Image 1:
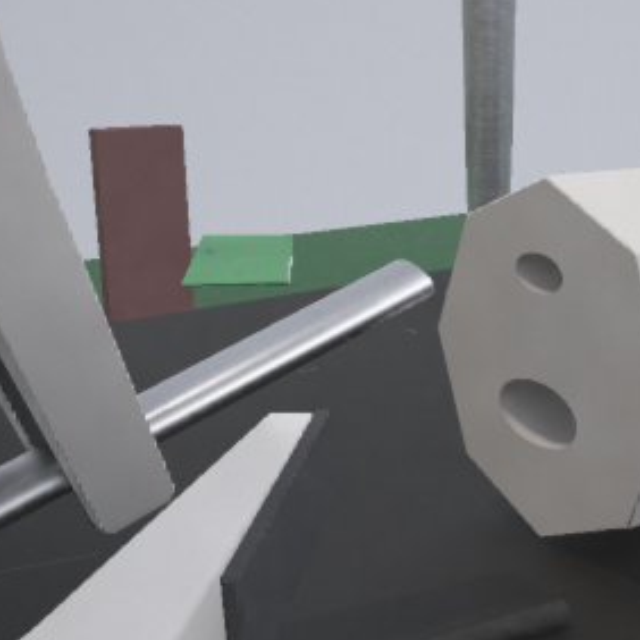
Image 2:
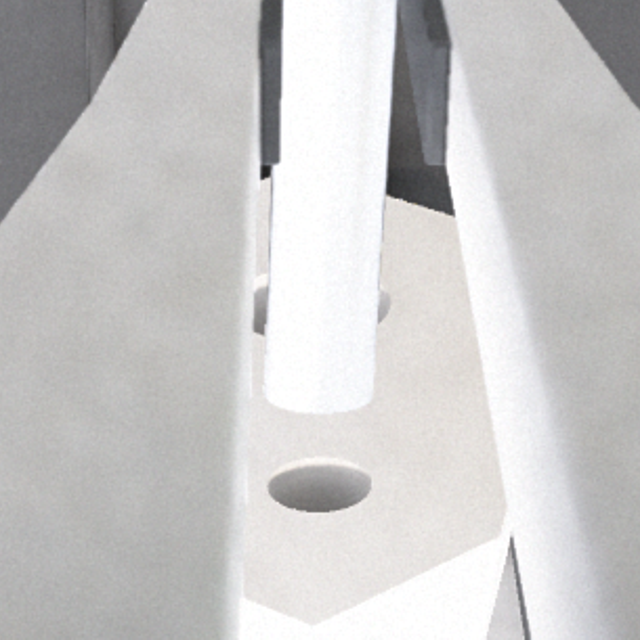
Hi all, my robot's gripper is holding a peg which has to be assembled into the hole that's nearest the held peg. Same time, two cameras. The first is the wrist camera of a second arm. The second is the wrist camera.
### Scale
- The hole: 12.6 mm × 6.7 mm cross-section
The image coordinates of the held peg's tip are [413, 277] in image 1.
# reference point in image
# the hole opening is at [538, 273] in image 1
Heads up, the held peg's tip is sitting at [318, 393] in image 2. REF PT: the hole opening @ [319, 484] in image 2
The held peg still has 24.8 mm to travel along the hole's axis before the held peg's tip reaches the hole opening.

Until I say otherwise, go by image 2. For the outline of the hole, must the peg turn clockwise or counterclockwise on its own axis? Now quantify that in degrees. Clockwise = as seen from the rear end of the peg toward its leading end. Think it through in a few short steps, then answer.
Across its leading end, its midline runs from [264, 392] to [371, 394]
Matched to the hole, that would run from [264, 393] to [371, 393]
So it's rolled about 2° clockwise
Answer: 2° counterclockwise
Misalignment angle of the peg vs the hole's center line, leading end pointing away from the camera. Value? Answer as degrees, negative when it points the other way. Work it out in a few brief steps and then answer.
Leading end at [318, 393]
30 mm back along its center line: [330, 150]
If it were straight, that would be at [321, 226]
The difference has a component of 87.6 px away from the camera
At about 8.51 px/mm, that's 87.6 / 8.51 = 10.3 mm
Its rear end leans asin(10.3 / 30) = 20° that way, so its leading end points toward the camera
Answer: -20
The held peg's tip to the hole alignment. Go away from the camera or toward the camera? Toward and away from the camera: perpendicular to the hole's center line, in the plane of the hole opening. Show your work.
Image 2: leading end at [318, 393], hole at [319, 484]
Image 1: leading end at [413, 277], hole at [538, 273]
Let g be the gap along the axis, d the offset away from image 2's camera, and s the offset to the right in image 2
s ≈ -0.4 mm
In image 2 it looks 8.8 mm out along the axis: 0.44 g + 0.9 d = 8.8
In image 1 it looks 19.0 mm out along the axis: 0.79 g + 0.19 d + 0.58 s = 19.0
Solving: g = 24.9 mm, d = -2.4 mm
Answer: away
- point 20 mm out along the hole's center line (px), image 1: [437, 287]
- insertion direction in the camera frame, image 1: [0.76, -0.17, 0.62]
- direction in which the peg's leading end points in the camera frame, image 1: [0.76, -0.47, 0.45]
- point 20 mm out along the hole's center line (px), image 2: [321, 397]
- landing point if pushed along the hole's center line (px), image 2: [316, 502]
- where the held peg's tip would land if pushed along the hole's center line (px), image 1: [540, 260]
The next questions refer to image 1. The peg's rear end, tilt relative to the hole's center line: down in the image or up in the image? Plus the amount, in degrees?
19° down
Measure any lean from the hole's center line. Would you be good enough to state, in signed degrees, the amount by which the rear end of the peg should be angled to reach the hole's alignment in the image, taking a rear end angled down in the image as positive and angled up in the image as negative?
-19°
